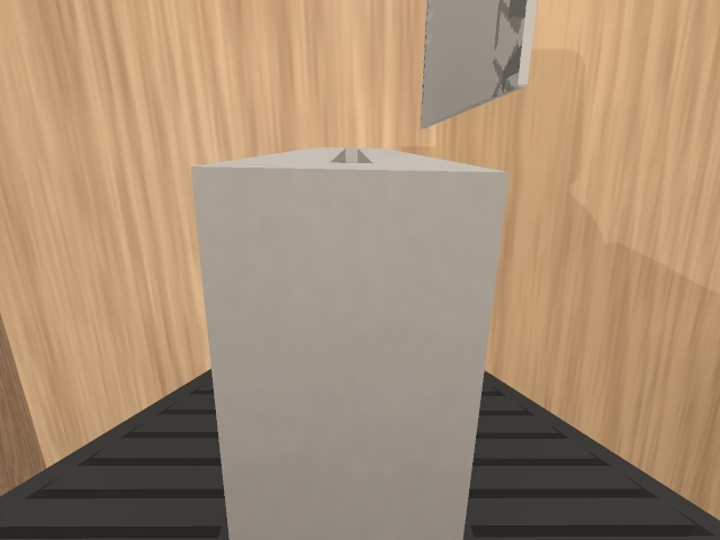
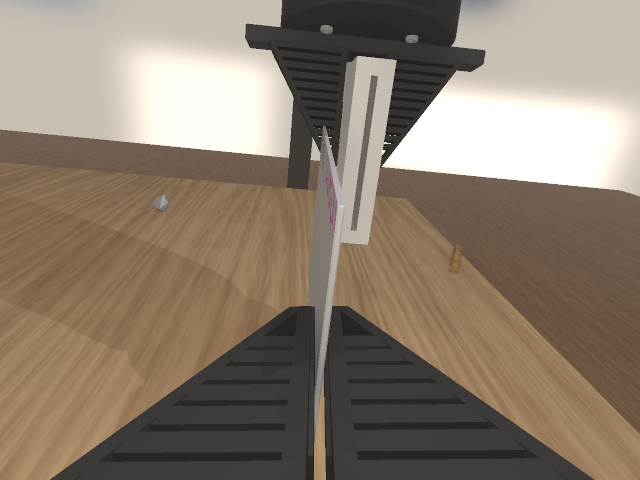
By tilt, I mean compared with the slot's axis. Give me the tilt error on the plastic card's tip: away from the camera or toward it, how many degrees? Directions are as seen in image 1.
Toward the camera, 2.1°

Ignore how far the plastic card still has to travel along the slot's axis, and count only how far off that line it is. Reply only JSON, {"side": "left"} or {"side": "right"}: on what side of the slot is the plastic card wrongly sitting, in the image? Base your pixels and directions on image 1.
{"side": "right"}

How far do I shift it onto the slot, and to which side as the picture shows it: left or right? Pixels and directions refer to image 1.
13.1 mm to the left

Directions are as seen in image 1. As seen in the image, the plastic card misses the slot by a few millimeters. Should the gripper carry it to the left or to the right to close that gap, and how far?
To the left, 13.1 mm

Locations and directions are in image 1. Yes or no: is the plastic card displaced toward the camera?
No
